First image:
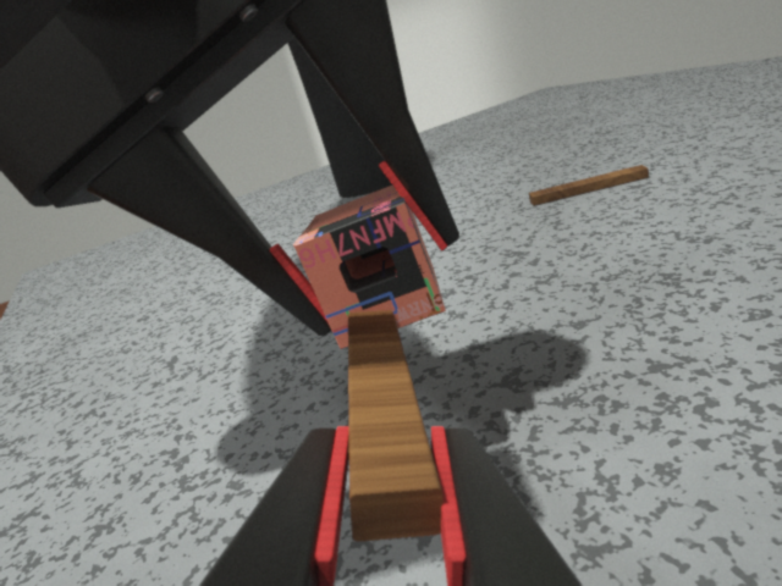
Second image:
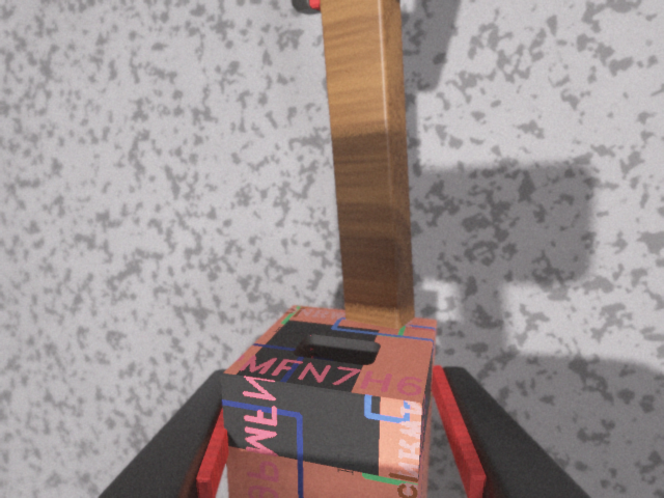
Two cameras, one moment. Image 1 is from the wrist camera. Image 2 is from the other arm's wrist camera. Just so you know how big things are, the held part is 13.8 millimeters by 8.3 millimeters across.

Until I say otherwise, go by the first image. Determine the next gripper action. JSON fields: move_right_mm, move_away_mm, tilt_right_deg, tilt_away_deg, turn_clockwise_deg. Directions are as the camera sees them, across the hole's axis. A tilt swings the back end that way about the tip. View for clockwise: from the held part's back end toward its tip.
{"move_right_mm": -2.7, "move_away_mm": -16.6, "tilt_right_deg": -4, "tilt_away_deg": 2, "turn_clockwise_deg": -19}

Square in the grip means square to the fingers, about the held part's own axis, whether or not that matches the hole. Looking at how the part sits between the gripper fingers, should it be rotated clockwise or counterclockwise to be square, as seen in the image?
Clockwise

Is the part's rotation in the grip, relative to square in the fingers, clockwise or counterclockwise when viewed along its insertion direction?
Counterclockwise
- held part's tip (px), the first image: (371, 324)
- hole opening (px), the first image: (368, 270)
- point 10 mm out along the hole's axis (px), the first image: (366, 279)
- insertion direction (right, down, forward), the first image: [0.00, -0.30, 0.95]
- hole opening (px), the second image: (337, 348)
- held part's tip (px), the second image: (380, 317)
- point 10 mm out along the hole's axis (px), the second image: (337, 300)
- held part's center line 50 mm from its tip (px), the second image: (364, 81)
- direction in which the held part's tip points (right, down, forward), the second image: [0.08, 0.97, 0.22]
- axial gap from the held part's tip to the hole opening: 1 mm
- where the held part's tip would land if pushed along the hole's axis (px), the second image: (379, 321)
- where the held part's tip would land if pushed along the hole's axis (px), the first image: (371, 323)

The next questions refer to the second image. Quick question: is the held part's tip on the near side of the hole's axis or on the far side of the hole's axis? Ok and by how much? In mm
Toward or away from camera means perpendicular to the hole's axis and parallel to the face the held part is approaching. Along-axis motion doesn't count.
far side, 14 mm
